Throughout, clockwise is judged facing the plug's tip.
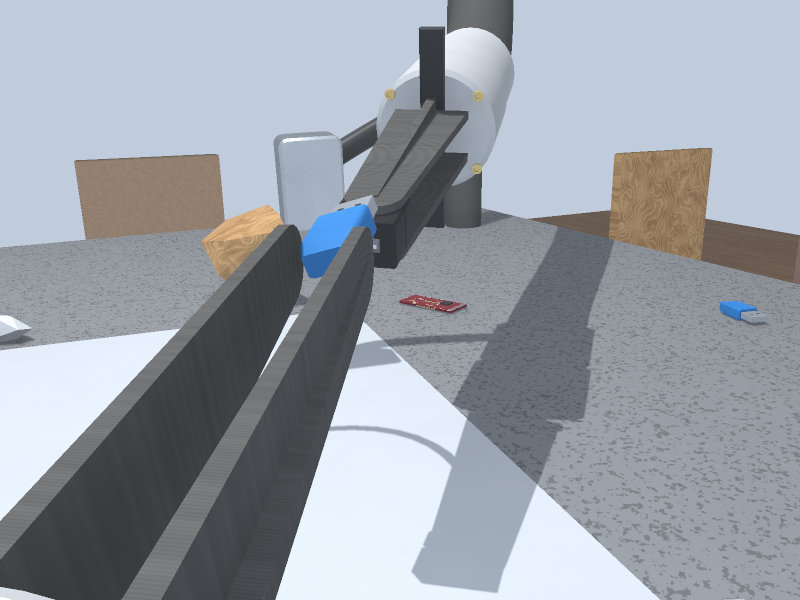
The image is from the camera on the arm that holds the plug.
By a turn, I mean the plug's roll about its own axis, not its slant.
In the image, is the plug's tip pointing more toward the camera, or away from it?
away
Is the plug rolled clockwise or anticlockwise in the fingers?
clockwise
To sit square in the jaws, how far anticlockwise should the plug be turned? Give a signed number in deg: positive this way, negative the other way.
+17
